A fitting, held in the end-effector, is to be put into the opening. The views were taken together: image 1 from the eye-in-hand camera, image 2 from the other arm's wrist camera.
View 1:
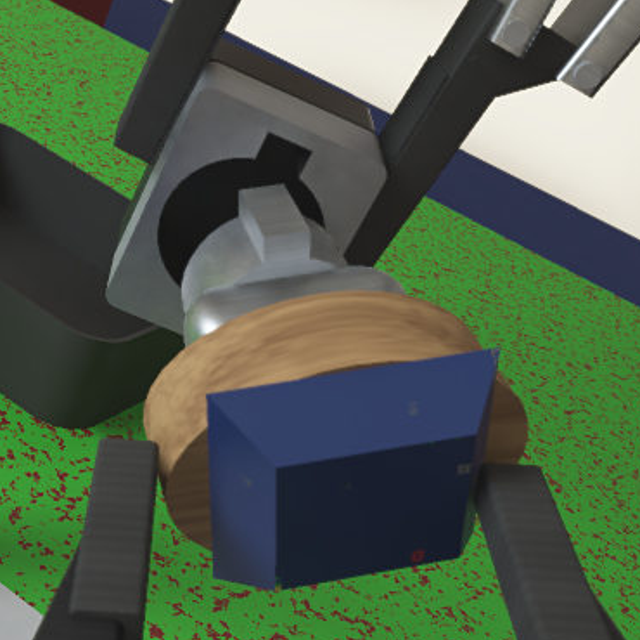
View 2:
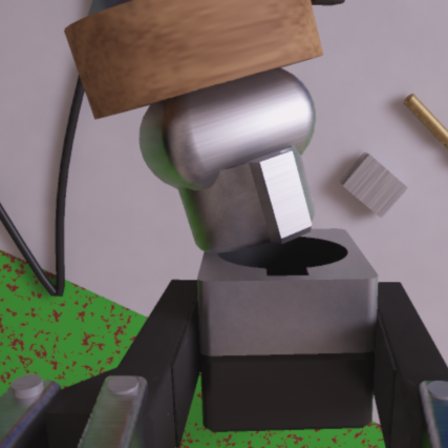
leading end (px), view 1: x=259, y=279
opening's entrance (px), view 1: x=241, y=237
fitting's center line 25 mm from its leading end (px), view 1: x=297, y=359
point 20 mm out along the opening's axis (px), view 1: x=240, y=287
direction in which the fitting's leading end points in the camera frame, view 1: [-0.18, -0.59, 0.79]
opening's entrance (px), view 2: x=282, y=250
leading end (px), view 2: x=256, y=230
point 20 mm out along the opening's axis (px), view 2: x=282, y=164
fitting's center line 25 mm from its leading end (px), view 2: x=226, y=127
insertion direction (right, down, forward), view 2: [0.00, 0.97, 0.25]
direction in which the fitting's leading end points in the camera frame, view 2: [0.27, 0.93, 0.26]
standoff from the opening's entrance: 3.8 mm
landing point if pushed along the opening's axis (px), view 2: x=256, y=246
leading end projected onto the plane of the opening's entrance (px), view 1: x=259, y=270

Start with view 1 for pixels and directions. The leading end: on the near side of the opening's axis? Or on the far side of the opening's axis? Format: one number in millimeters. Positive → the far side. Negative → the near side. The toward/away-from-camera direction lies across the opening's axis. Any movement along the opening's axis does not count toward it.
6.6

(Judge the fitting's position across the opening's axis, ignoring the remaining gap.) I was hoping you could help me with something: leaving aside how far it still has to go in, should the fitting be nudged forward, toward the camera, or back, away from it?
forward

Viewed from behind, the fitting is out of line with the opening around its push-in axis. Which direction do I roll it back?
Clockwise

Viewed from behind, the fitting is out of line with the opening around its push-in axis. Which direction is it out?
Counterclockwise

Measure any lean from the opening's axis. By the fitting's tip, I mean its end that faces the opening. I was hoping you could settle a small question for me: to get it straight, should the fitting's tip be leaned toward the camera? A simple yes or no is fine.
No

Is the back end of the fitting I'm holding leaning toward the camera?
No.

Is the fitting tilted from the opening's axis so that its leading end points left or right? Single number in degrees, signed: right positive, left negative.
-14
